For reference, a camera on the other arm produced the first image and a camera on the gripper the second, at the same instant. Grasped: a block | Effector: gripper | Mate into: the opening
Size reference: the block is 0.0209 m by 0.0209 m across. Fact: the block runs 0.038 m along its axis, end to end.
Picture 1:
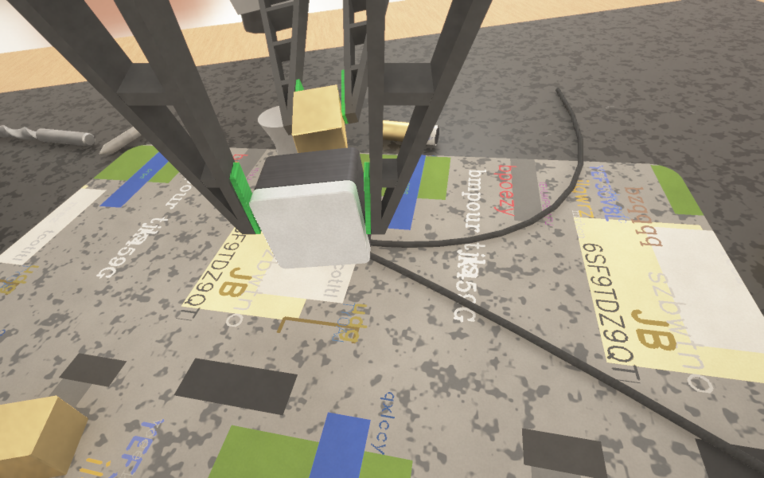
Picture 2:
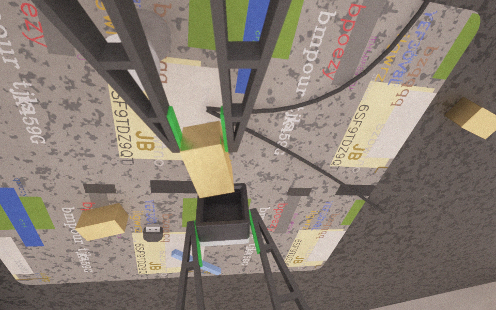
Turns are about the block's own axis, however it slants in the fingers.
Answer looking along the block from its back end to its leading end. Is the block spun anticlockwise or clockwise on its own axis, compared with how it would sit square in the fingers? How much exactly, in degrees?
6 degrees anticlockwise
